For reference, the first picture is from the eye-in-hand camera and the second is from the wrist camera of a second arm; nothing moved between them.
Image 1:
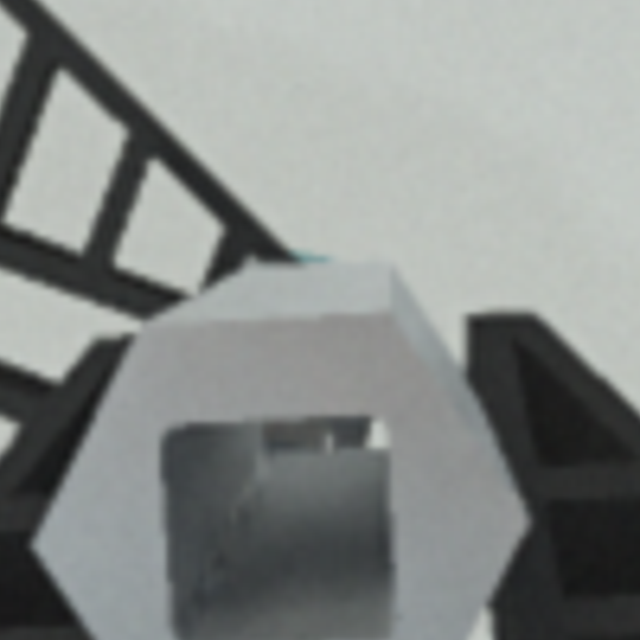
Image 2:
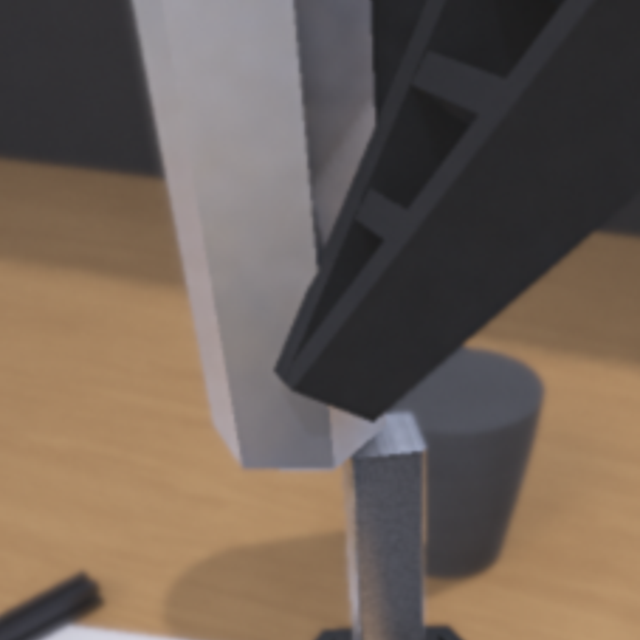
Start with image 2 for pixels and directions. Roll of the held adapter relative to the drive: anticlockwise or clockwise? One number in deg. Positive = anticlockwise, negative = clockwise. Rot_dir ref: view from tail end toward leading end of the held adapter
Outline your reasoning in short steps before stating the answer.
Across its leading end, its midline runs from (228, 448) to (368, 406)
Matched to the drive, that would run from (224, 437) to (374, 417)
So it's rolled about 16° anticlockwise
=> +16
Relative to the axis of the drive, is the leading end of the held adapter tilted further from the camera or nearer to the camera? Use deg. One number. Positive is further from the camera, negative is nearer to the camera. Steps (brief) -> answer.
Leading end at (299, 427)
20 mm back along its center line: (271, 180)
If it were straight, that would be at (275, 175)
The difference has a component of 4.3 px nearer to the camera
At about 4.5 px/mm, that's 4.3 / 4.5 = 1.0 mm
Its tail end leans asin(1.0 / 20) = 3° that way, so its leading end points further from the camera
=> +3
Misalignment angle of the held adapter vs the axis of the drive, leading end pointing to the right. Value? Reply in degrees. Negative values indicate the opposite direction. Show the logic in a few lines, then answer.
Leading end at (299, 427)
20 mm back along its center line: (271, 180)
If it were straight, that would be at (275, 175)
The difference has a component of 4.4 px to the left
At about 14.41 px/mm, that's 4.4 / 14.41 = 0.3 mm
Its tail end leans asin(0.3 / 20) = 1° that way, so its leading end points to the right
=> +1
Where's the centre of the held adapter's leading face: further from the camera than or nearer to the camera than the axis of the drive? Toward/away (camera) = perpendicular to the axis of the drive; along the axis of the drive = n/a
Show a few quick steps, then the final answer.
Leading end at (299, 427), drive at (381, 434)
Gap along the axis ≈ 0.5 mm
Pushed straight on, it lands at (300, 432)
Its miss has a component of 7.2 px further from the camera
Scale that way ≈ 6.18 px/mm
Offset = 7.2 / 6.18 = 1.2 mm
=> Further
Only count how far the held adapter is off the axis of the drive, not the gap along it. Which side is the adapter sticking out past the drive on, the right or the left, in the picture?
left
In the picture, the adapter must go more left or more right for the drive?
More right
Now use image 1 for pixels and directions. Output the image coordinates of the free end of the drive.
(263, 498)
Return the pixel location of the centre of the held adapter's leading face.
(325, 385)
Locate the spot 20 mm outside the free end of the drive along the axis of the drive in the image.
(255, 580)
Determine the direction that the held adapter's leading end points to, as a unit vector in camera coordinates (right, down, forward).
[0.09, -0.03, 1.00]
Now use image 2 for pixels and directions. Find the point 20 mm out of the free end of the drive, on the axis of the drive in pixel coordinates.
(373, 182)
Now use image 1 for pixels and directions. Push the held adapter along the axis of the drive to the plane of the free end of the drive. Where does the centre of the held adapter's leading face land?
(325, 384)
